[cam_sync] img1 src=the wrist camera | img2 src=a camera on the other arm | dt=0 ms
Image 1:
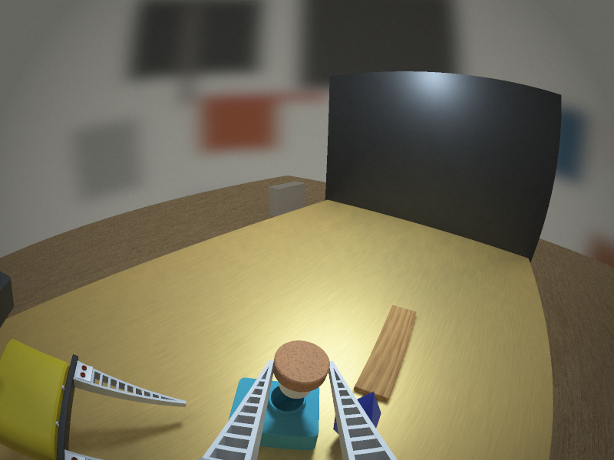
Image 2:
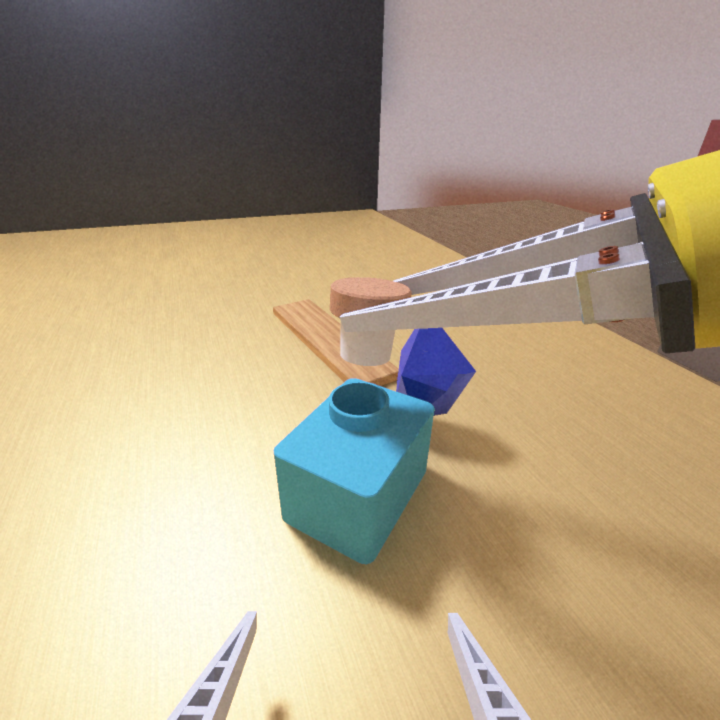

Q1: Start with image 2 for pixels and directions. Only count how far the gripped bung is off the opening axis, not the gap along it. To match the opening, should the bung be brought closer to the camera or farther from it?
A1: Closer
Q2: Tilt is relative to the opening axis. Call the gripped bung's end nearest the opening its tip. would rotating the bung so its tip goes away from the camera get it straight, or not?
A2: yes
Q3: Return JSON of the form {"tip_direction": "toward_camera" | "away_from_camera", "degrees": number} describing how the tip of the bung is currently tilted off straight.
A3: {"tip_direction": "toward_camera", "degrees": 8}
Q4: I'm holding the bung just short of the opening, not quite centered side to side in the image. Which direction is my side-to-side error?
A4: Rightward.
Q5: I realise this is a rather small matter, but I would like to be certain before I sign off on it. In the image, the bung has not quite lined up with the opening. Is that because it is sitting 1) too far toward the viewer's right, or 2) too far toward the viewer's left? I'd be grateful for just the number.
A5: 1
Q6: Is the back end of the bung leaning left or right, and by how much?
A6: Right, 3°
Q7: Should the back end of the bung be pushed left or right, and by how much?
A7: Left, 3°
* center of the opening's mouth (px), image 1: x=287, y=397
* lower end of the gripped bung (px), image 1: x=295, y=385
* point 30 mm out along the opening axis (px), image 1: x=286, y=379
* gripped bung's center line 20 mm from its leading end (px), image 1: x=299, y=371
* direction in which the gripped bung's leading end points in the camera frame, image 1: [-0.17, 0.91, 0.37]
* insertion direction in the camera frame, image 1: [-0.02, 0.92, 0.39]
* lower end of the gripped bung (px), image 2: x=365, y=355
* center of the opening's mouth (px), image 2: x=359, y=398
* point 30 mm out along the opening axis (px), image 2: x=360, y=346
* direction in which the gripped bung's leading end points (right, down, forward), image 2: [-0.08, 0.92, 0.39]
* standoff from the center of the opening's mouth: 21 mm
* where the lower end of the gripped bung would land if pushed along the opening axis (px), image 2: x=364, y=390
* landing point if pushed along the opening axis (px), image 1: x=295, y=397
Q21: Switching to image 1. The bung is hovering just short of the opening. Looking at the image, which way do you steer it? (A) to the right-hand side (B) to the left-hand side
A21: B
